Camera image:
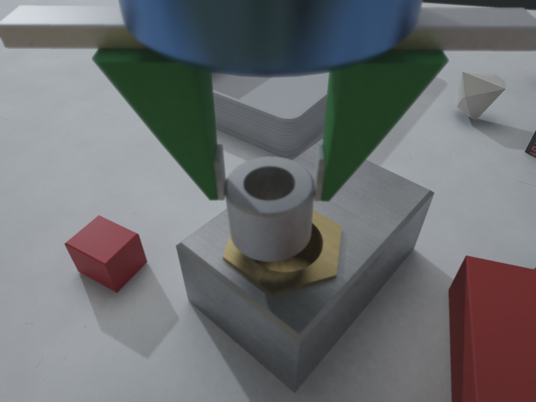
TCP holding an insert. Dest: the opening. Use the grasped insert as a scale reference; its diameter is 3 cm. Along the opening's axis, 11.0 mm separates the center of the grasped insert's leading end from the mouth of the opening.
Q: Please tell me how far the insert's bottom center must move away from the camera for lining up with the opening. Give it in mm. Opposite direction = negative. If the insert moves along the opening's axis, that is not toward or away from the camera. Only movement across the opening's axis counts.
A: 4.3
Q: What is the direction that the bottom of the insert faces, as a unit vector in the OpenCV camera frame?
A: [0.03, 0.72, 0.69]
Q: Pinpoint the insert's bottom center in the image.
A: (270, 229)
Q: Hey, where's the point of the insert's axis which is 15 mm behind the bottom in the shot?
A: (269, 200)
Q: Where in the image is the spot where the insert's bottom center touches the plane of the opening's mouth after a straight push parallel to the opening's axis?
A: (270, 248)
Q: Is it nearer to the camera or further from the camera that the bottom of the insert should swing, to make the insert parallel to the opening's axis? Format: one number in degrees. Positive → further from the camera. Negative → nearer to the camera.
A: -1
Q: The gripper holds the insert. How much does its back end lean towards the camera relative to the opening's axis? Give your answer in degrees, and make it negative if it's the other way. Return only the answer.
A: 1
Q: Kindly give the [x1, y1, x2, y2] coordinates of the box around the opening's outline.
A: [245, 213, 323, 271]
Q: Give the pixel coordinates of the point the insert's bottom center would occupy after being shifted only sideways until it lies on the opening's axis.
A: (284, 221)
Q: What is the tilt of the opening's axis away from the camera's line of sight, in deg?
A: 41 degrees
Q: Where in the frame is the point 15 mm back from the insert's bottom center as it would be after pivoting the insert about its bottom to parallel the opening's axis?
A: (271, 199)
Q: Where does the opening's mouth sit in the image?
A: (284, 240)
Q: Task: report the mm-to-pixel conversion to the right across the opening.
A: 2.5
